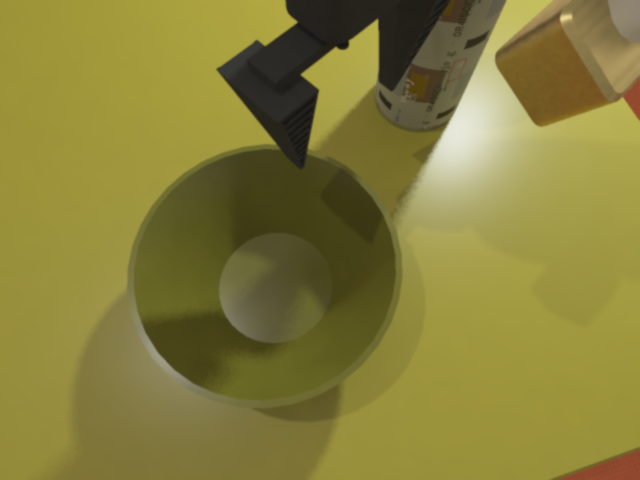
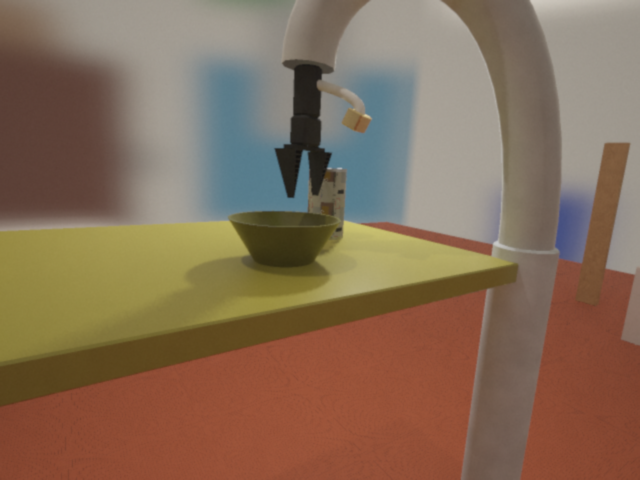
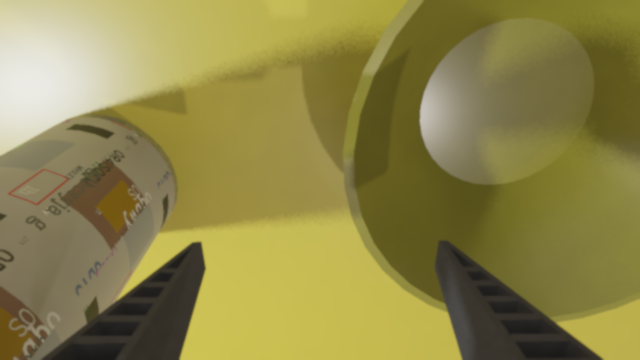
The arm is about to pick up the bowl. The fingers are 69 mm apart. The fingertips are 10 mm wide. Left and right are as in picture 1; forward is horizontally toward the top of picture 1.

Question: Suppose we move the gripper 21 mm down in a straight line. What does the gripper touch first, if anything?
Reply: Nothing
